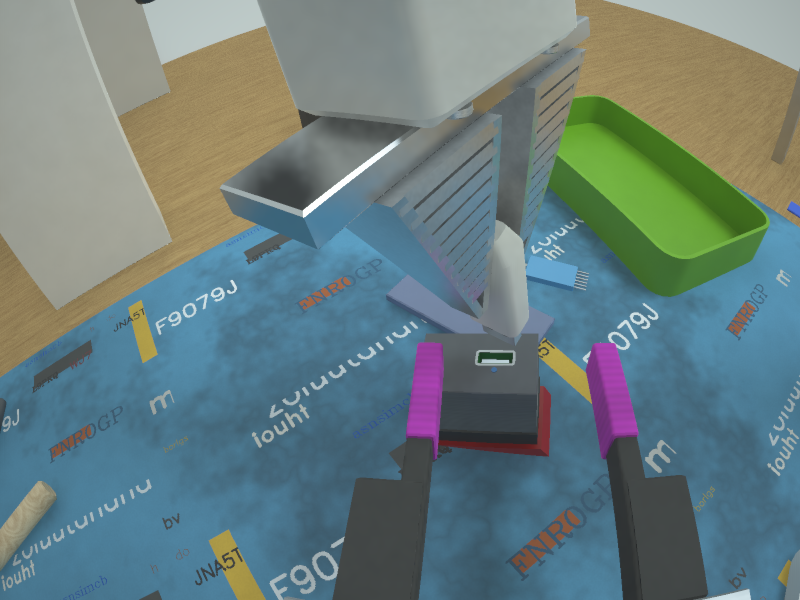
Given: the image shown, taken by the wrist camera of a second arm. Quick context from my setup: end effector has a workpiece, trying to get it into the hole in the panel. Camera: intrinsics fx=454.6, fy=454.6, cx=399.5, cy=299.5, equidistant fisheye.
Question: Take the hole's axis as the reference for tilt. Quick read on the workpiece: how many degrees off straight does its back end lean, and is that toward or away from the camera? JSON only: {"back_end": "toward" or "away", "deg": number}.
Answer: {"back_end": "toward", "deg": 12.0}

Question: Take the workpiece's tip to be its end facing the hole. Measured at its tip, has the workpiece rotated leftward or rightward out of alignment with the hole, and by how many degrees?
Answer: Rightward, 1.9°

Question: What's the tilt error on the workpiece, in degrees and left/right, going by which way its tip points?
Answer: 1.9° right

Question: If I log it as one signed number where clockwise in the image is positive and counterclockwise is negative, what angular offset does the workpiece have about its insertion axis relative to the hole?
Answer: 27.7°

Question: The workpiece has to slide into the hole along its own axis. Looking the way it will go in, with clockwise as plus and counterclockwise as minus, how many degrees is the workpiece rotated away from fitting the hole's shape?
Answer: +27.7°

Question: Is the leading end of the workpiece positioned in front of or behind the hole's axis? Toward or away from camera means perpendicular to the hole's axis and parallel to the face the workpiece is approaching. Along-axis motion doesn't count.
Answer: in front

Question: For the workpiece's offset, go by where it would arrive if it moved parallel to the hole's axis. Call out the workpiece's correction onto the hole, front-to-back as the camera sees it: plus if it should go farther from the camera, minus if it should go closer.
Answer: +0.7 mm

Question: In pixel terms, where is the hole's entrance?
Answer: (495, 357)

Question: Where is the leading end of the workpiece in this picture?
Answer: (502, 333)

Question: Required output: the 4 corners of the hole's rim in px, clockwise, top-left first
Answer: (478, 352), (513, 352), (512, 363), (477, 363)

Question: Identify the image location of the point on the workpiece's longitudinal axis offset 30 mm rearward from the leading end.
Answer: (492, 283)

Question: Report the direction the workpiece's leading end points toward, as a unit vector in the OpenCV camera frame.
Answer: [0.28, 0.51, 0.82]

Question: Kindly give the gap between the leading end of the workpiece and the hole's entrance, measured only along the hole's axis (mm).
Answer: 13.8 mm

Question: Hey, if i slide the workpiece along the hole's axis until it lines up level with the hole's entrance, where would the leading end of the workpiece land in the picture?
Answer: (505, 358)
